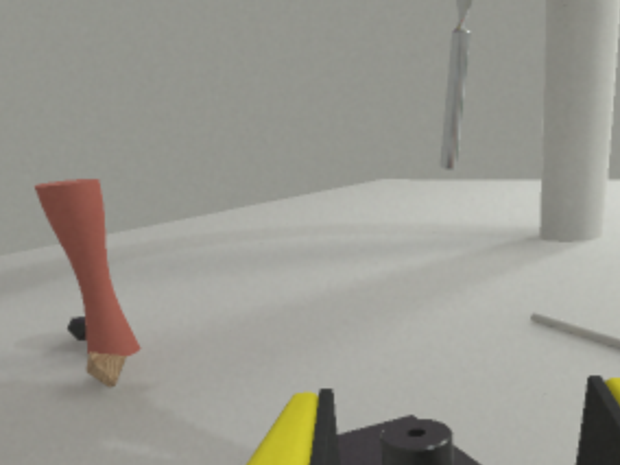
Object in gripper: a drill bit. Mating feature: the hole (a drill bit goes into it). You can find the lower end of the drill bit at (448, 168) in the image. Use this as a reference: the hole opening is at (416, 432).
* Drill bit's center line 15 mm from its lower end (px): (456, 80)
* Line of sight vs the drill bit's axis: 87°
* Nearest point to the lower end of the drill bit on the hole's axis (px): (401, 187)
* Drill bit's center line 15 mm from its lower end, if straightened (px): (446, 80)
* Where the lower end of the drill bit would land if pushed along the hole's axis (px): (453, 380)
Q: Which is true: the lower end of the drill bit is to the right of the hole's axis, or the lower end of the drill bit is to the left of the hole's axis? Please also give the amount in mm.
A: 8.4 mm right
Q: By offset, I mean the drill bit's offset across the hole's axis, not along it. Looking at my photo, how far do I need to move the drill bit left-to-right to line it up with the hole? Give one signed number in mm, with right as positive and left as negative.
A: -8.4 mm
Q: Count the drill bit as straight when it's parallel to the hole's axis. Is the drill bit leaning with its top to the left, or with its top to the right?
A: Top to the right
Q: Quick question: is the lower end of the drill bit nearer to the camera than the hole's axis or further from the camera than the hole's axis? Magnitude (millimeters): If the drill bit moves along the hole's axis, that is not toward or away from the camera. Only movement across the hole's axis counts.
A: 26.6 mm further
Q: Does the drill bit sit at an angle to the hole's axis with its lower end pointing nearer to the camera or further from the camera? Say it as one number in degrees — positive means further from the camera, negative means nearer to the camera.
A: -1
